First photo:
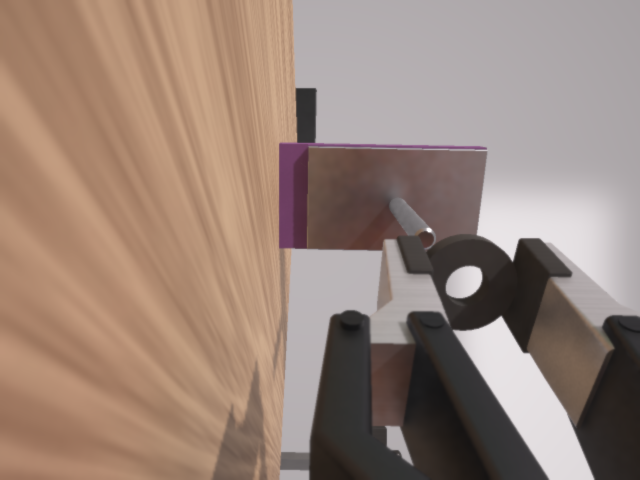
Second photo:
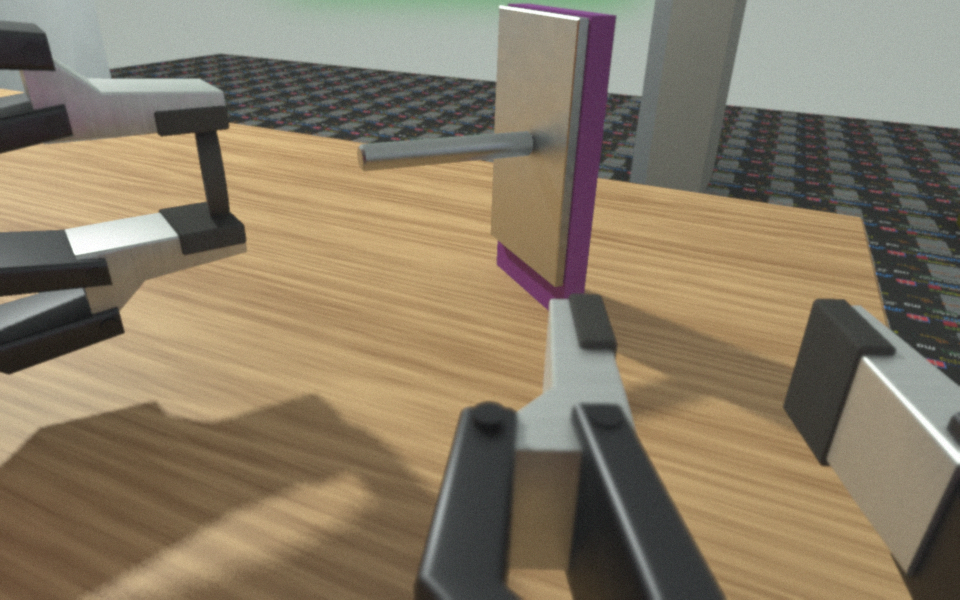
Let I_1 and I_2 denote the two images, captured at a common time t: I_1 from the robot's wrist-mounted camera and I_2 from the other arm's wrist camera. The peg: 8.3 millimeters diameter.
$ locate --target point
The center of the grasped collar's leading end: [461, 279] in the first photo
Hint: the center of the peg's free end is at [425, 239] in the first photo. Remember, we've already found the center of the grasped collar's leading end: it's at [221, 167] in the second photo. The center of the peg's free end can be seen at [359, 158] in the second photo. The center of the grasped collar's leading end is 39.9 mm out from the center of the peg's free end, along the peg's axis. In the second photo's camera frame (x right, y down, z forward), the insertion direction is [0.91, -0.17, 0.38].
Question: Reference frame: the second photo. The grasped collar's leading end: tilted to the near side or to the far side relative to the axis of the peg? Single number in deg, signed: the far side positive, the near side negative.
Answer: 0

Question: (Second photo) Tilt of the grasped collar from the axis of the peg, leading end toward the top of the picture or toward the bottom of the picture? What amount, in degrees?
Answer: 0°

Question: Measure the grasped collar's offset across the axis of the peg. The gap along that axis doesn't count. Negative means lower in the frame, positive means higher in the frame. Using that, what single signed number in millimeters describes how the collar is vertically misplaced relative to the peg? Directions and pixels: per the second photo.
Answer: +0.7 mm

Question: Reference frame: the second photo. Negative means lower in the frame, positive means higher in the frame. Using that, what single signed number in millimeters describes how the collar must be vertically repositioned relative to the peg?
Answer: -0.7 mm

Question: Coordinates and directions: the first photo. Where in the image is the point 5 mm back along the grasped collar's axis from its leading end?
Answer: [467, 285]

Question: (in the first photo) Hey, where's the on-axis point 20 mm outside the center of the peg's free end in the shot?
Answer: [439, 257]

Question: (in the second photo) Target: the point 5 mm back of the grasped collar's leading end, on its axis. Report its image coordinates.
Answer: [202, 169]

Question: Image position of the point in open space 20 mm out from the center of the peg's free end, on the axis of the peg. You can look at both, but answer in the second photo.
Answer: [293, 164]

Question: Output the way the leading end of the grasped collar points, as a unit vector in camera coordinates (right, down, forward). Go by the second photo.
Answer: [0.91, -0.17, 0.38]

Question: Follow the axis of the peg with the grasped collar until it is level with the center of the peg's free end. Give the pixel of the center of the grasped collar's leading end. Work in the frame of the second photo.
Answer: [359, 155]

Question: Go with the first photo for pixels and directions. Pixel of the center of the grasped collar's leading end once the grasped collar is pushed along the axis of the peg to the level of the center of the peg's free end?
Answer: [427, 238]

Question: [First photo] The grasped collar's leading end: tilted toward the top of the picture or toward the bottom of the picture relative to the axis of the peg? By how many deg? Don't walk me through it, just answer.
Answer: 0°
